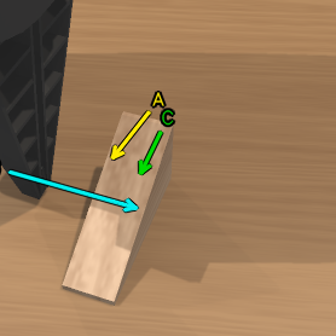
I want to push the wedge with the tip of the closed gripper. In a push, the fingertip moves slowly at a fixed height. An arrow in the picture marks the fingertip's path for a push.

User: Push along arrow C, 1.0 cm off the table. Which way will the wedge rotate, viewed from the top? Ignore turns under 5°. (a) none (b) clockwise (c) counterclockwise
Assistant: a
